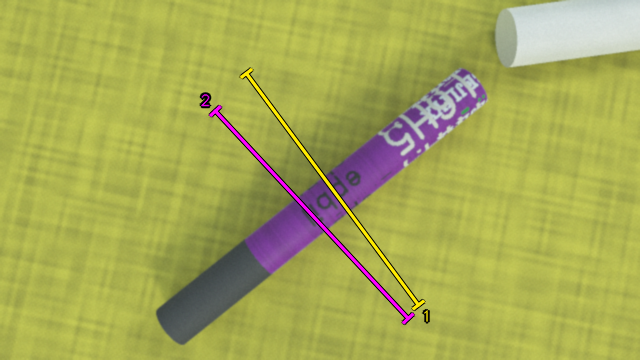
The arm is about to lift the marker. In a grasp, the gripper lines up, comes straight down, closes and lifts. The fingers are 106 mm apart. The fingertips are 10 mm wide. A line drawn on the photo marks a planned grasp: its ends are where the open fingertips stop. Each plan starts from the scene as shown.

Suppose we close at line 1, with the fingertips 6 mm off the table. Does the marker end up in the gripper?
Yes.

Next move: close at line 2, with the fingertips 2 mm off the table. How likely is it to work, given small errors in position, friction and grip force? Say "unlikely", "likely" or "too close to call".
likely
